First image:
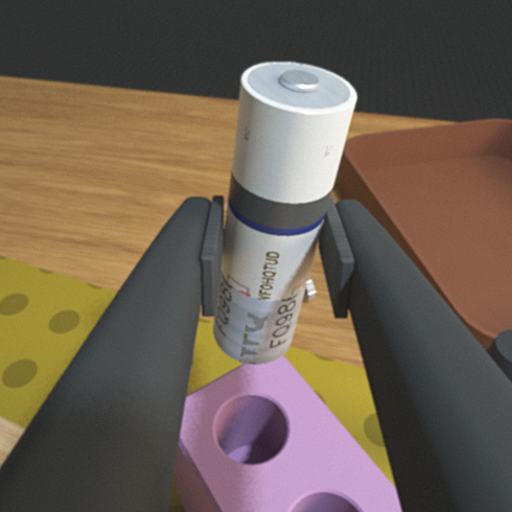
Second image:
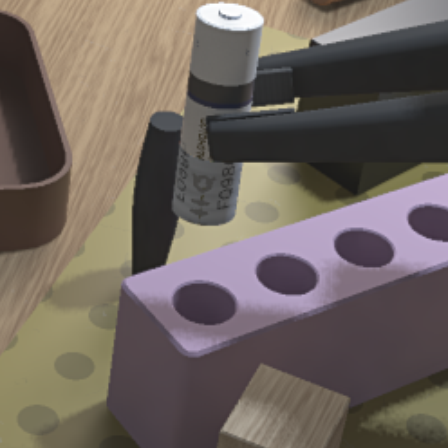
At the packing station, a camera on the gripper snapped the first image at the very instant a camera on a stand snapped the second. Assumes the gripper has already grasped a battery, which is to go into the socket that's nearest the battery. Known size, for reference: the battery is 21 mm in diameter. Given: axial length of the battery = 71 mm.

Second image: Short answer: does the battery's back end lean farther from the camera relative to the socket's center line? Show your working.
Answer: Tip at [203, 210]
50 mm back along its center line: [222, 73]
If it were straight, that would be at [223, 82]
The difference has a component of 9.4 px farther from the camera
At about 1.66 px/mm, that's 9.4 / 1.66 = 5.7 mm
Its back end leans asin(5.7 / 50) = 7° that way, so its tip points closer to the camera
So: Yes
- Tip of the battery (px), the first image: [252, 331]
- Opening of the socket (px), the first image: [251, 426]
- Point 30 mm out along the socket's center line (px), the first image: [252, 367]
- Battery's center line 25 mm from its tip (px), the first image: [265, 263]
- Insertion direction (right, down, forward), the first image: [-0.02, 0.79, 0.62]
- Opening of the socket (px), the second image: [204, 302]
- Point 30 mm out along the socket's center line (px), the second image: [215, 233]
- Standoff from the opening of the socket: 38.7 mm
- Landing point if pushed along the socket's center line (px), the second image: [189, 300]
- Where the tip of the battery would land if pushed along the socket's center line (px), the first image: [251, 410]
